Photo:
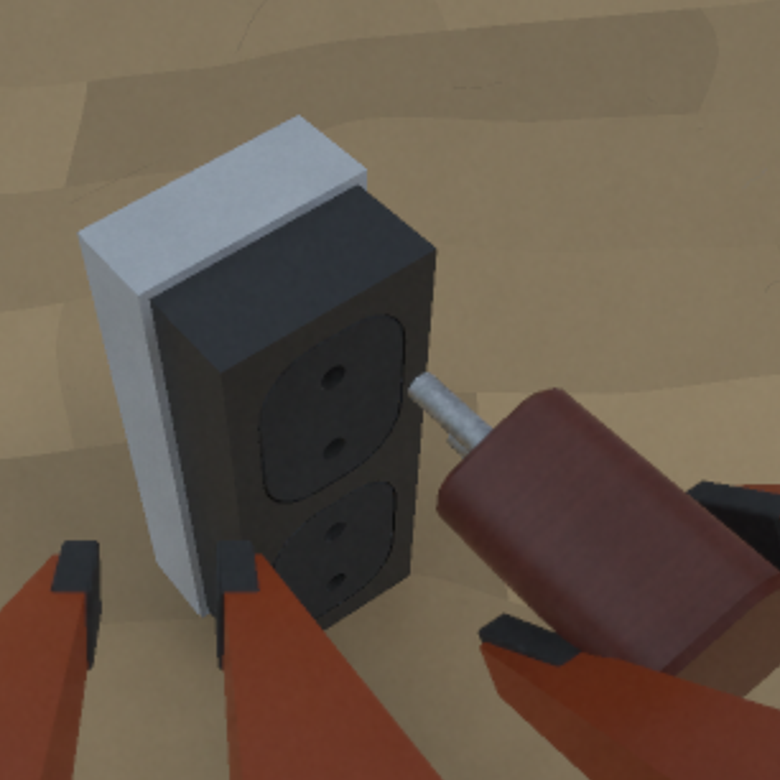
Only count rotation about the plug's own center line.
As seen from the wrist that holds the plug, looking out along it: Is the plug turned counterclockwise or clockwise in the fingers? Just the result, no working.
Counterclockwise
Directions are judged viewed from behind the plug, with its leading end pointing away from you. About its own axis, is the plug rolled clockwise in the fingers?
No
